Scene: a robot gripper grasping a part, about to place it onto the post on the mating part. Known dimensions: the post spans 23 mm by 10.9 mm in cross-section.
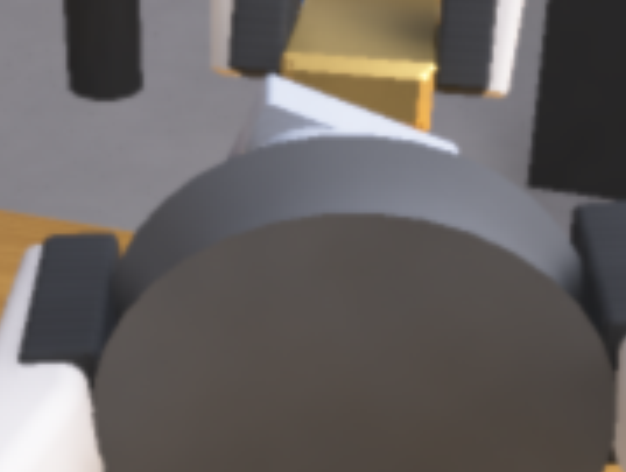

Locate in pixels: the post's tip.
(355, 97)
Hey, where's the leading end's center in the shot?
(340, 157)
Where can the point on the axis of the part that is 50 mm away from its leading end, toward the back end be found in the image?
(354, 392)
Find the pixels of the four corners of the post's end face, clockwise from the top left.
(287, 62), (428, 73), (422, 131), (284, 120)
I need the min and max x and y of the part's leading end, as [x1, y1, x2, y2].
[221, 71, 460, 237]
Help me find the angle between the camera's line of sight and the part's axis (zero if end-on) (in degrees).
30°
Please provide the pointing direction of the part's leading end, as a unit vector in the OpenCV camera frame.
[-0.03, -0.61, 0.79]
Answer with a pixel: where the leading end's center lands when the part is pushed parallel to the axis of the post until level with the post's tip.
(354, 94)
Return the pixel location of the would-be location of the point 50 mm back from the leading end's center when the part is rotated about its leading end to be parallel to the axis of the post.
(305, 319)
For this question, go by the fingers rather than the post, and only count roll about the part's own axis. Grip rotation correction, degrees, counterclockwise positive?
+27°
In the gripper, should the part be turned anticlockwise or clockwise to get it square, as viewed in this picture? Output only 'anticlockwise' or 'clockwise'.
anticlockwise
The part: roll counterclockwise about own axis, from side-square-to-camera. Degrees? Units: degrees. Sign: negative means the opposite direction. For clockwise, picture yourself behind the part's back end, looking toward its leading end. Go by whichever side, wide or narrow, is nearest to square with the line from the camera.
-27
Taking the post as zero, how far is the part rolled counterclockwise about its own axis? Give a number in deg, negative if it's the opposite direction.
-21
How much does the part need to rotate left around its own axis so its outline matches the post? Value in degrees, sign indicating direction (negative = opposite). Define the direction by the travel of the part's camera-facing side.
21
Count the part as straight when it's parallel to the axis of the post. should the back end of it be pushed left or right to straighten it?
left
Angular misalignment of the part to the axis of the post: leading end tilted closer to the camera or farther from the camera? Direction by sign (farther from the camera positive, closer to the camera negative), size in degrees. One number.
-9
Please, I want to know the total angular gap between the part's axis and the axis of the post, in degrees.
12°
